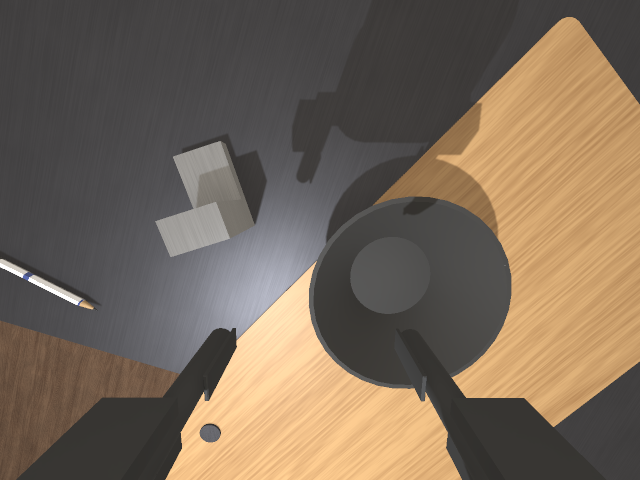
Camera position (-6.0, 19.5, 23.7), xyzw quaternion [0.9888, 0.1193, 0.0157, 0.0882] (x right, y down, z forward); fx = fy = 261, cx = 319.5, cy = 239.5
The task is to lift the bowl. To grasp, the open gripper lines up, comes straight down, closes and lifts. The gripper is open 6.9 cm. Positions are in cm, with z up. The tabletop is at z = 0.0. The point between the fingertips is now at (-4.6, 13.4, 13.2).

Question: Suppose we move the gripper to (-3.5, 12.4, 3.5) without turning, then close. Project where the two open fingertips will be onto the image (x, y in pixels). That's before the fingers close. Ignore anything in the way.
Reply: (284, 285) and (369, 286)

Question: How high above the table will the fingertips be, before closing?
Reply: 3.5 cm

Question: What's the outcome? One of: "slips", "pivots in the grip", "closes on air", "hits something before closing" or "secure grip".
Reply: pivots in the grip

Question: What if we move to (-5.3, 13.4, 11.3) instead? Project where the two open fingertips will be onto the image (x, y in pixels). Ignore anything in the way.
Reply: (235, 314) and (371, 314)

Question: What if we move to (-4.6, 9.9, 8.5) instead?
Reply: (248, 346) and (357, 347)

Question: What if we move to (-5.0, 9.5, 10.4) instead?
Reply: (231, 371) and (354, 372)

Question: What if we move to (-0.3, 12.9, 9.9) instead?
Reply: (325, 330) and (445, 331)
